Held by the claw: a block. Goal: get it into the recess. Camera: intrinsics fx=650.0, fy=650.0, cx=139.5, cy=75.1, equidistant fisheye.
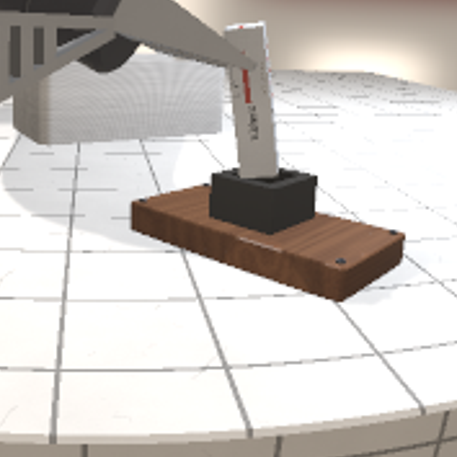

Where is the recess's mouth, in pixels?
(265, 174)

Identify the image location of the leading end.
(260, 171)

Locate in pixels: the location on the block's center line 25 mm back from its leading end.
(255, 123)

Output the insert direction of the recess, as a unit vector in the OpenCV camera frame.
[-0.02, 1.00, 0.10]

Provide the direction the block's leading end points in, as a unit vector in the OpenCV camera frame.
[0.14, 0.98, 0.15]

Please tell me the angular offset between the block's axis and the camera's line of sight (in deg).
72

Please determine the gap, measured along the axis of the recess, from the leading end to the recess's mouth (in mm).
2.3

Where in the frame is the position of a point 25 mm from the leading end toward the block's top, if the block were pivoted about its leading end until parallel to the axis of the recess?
(262, 122)

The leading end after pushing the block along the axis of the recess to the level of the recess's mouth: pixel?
(259, 176)

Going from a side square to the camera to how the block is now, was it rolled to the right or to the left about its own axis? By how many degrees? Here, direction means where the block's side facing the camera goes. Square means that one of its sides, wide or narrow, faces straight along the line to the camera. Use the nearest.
Unclear from this view: somewhere between 25° left and 7° right. I'd look again from closer, or from another side.

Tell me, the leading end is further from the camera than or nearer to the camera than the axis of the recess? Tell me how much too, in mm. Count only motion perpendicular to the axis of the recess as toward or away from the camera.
Can't tell exactly from this view: probably between 8.0 mm nearer and 15.0 mm further. I'd look again from closer, or from another side.

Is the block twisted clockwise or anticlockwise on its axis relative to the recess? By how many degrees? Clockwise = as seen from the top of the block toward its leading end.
Can't tell exactly from this view: somewhere between 28° anticlockwise and 61° anticlockwise. A closer look or another angle would help.

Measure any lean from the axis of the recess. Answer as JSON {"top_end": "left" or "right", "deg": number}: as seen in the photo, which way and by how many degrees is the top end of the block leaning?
{"top_end": "left", "deg": 8}
